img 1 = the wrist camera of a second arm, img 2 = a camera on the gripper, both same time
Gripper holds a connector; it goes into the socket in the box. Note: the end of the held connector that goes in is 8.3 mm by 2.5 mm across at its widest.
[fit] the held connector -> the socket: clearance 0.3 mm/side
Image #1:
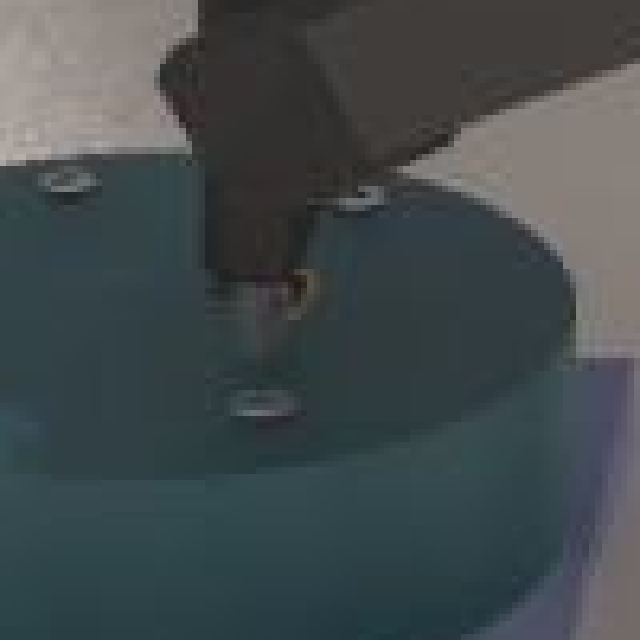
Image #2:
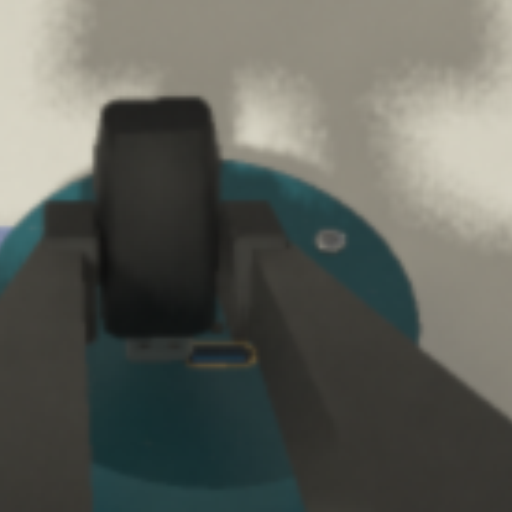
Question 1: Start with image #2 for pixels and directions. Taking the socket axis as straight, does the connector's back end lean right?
no
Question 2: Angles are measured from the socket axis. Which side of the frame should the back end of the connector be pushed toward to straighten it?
Right
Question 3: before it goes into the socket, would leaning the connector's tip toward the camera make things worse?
no
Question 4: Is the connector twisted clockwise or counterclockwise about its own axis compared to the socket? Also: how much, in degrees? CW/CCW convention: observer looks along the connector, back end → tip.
0 degrees
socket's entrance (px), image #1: [282, 296]
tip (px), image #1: [265, 335]
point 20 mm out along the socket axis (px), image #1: [276, 18]
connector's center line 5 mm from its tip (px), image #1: [264, 268]
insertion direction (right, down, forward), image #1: [0.00, 0.90, 0.43]
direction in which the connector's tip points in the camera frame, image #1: [-0.02, 0.87, 0.49]
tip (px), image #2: [158, 354]
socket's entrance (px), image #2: [219, 354]
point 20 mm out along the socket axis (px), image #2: [233, 243]
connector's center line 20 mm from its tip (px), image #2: [157, 246]
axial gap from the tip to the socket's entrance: 0.4 mm
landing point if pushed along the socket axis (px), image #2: [158, 356]
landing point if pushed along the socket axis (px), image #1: [265, 340]
